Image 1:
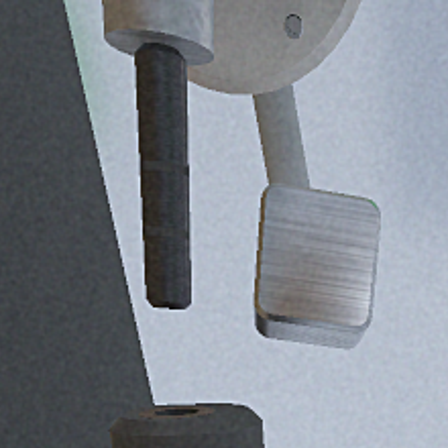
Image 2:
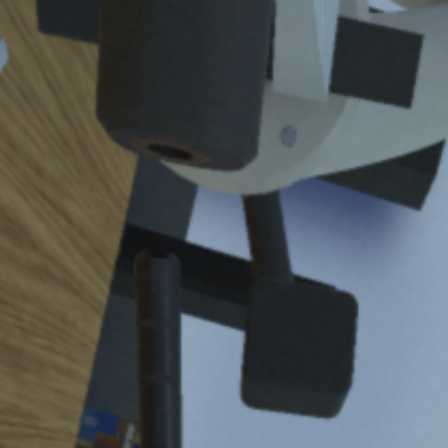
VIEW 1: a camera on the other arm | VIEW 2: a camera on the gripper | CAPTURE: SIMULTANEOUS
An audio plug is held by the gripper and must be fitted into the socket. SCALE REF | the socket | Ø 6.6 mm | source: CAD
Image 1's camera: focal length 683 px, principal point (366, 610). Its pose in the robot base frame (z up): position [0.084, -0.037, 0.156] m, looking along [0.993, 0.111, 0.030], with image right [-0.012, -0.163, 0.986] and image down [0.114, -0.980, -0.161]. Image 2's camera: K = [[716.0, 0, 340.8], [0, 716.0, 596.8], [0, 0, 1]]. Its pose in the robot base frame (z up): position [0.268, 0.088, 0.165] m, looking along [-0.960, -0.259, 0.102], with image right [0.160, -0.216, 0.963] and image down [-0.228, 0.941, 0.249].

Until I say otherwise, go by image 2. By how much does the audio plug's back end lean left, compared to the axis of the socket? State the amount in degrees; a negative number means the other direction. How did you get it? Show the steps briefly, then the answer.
Leading end at (157, 253)
20 mm back along its center line: (160, 398)
If it were straight, that would be at (147, 397)
The difference has a component of 13.3 px right
At about 6.89 px/mm, that's 13.3 / 6.89 = 1.9 mm
Its back end leans asin(1.9 / 20) = 5° that way, so its leading end points left
Answer: -5

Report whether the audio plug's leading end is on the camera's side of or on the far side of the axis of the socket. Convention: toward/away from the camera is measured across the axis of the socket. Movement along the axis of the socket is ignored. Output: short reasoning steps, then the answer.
Image 2: leading end at (157, 253), socket at (170, 151)
Image 1: leading end at (169, 308), socket at (177, 412)
Let g be the gap along the axis, d the offset away from image 2's camera, and s the offset to the right in image 2
s ≈ -0.8 mm
In image 2 it looks 12.8 mm out along the axis: 0.98 g + 0.21 d = 12.8
In image 1 it looks 0.8 mm across the axis (right is positive): -0.38 d + 0.92 s = 0.8
Solving: g = 13.9 mm, d = -4.0 mm
Answer: Camera's side

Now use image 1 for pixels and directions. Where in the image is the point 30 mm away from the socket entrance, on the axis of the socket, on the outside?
(145, 172)

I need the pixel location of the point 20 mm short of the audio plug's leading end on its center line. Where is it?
(163, 143)

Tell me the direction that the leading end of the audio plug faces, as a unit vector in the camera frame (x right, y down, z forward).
[-0.08, 0.91, 0.41]

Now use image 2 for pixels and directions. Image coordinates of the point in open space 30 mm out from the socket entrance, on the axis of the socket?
(154, 370)

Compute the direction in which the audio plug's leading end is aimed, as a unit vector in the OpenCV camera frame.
[0.05, -0.95, -0.30]

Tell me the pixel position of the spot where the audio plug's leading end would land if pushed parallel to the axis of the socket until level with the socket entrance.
(165, 143)

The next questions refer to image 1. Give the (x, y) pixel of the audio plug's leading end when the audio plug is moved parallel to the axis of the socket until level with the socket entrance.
(181, 408)
